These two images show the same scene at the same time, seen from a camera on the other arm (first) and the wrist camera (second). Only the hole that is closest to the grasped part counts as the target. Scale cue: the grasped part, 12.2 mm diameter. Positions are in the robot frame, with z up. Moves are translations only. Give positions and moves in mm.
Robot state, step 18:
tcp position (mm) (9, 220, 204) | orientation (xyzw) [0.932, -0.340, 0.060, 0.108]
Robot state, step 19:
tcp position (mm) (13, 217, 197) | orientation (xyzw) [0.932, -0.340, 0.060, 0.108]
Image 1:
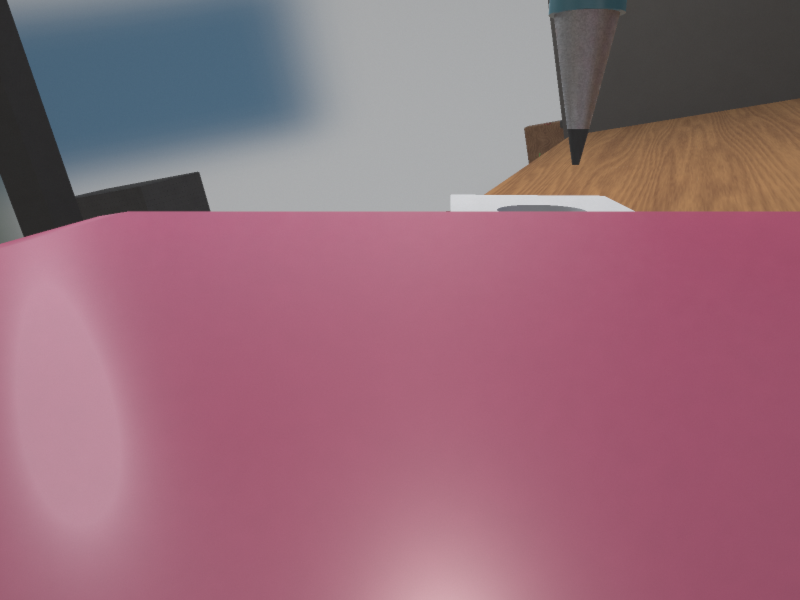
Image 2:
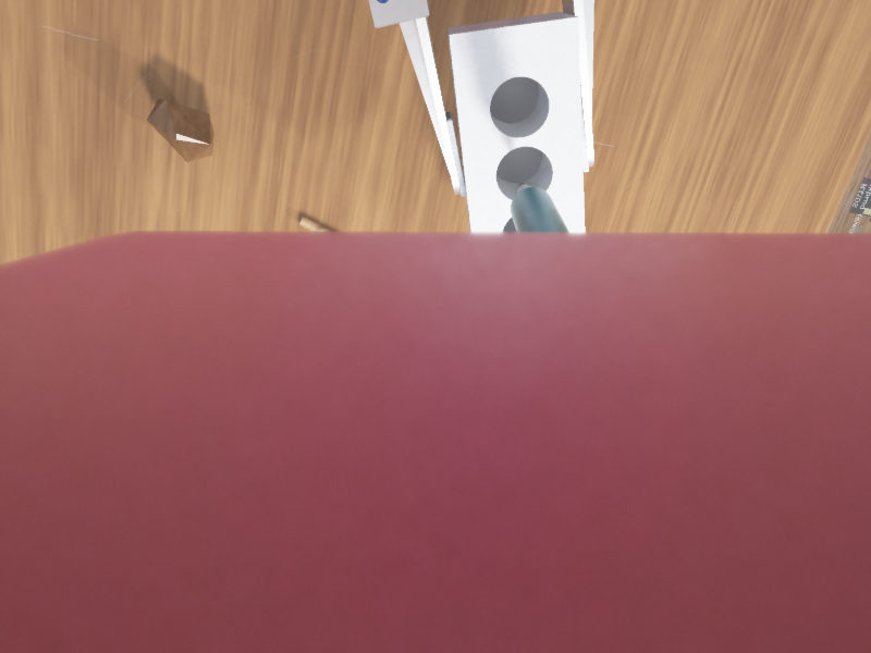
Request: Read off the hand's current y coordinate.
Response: 217
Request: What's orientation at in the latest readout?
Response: [0.932, -0.340, 0.060, 0.108]
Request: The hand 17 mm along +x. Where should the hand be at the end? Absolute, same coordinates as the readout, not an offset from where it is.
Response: (30, 217, 197)
